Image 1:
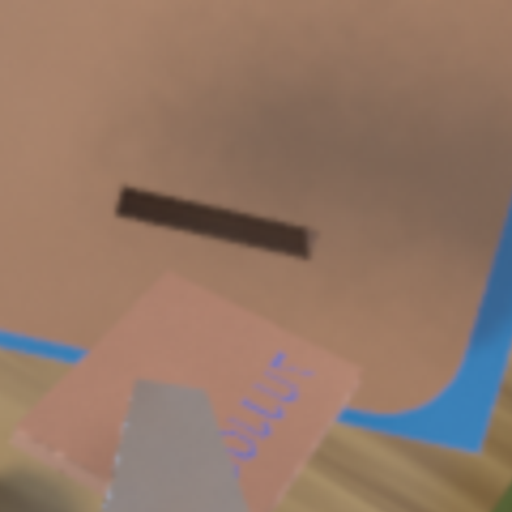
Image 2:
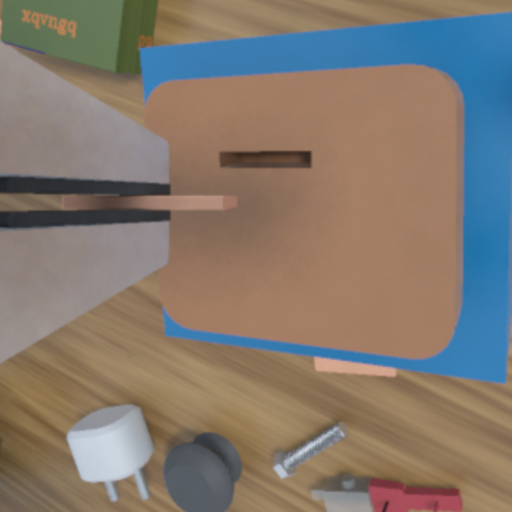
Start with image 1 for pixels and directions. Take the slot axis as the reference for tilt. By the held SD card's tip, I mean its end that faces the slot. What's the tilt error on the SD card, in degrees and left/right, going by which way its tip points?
27° right

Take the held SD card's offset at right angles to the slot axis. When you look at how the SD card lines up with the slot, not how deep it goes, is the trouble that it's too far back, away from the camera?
No

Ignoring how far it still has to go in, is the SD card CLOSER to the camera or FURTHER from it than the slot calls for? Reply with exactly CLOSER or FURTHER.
CLOSER

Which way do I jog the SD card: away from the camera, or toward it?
away

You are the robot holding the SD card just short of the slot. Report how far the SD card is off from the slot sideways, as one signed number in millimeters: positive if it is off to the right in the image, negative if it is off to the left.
+4.6 mm

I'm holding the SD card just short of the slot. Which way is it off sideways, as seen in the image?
Right.
